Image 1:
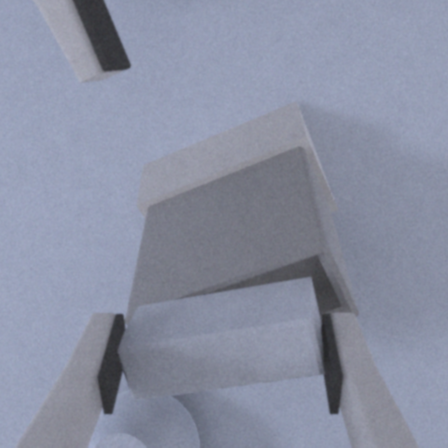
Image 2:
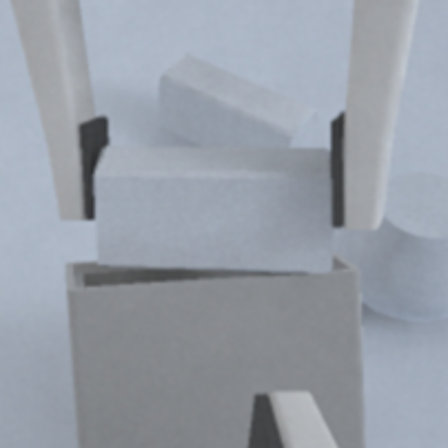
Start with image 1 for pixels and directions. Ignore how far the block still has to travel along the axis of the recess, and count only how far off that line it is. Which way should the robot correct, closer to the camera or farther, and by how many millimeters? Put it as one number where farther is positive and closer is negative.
+4.4 mm
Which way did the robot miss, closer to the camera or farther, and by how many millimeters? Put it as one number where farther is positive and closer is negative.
-4.4 mm
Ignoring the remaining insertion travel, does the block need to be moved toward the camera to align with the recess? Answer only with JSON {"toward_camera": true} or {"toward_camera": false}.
{"toward_camera": false}
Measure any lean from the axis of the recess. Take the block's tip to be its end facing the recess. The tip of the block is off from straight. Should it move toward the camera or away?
toward
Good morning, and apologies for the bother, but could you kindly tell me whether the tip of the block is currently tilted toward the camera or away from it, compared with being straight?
Away
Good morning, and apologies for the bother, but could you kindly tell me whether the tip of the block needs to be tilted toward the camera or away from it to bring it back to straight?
Toward
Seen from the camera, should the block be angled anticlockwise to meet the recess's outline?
Yes
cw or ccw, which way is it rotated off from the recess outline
cw
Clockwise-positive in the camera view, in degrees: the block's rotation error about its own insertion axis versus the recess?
10°
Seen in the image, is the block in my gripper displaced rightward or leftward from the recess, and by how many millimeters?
Leftward, 3.2 mm
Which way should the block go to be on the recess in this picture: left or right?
right
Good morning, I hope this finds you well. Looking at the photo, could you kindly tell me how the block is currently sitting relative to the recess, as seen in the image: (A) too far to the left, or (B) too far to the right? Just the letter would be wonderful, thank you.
A
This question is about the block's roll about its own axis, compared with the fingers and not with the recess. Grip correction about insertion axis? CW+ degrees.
+14°
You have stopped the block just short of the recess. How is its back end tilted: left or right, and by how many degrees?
Left, 7°
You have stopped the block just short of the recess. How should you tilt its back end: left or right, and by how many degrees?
Right, 7°
